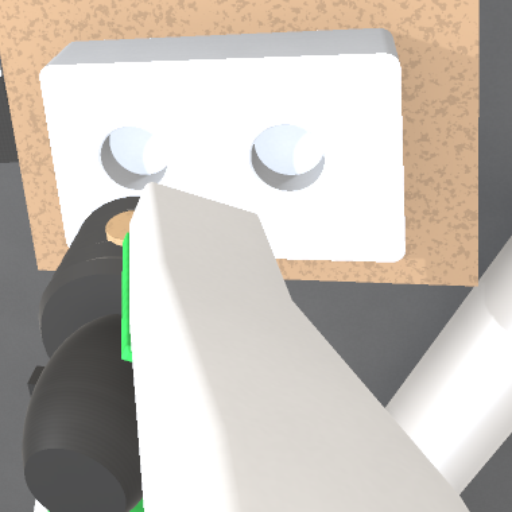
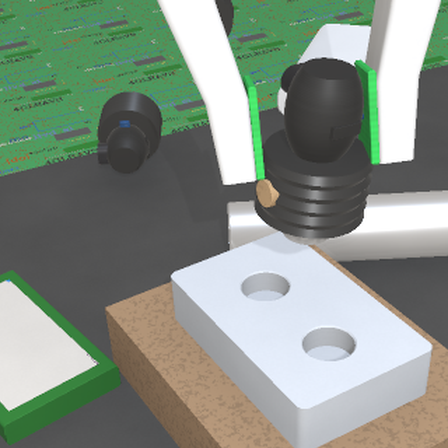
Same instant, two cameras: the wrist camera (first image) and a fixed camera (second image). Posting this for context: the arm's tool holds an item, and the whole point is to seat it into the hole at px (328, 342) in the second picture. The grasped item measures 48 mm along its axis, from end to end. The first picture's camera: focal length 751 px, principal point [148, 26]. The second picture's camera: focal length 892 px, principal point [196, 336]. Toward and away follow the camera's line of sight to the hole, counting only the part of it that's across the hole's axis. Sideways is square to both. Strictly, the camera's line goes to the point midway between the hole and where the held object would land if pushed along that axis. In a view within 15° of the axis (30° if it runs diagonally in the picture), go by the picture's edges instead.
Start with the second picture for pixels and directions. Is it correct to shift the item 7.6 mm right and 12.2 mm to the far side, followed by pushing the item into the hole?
Not yet. That move goes the wrong way. Tilt the item's tail end 6° left, pivoting on its tip. Shift the item 7.6 mm right and 12.2 mm to the near side. Then slide it straight in.
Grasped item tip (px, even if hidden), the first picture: [168, 242]
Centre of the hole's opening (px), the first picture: [133, 159]
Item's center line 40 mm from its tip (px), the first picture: [95, 432]
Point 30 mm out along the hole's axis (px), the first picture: [93, 232]
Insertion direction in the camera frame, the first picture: [0.23, -0.29, 0.93]
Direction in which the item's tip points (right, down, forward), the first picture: [0.27, -0.38, 0.89]
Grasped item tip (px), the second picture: [305, 231]
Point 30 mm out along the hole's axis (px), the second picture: [332, 258]
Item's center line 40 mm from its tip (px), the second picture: [325, 99]
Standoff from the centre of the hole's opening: 30.5 mm
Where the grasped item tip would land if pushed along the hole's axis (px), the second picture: [303, 315]
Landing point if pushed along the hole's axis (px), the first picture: [197, 164]
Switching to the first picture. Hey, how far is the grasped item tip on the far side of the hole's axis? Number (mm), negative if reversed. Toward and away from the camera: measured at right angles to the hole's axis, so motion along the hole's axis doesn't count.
-5.7
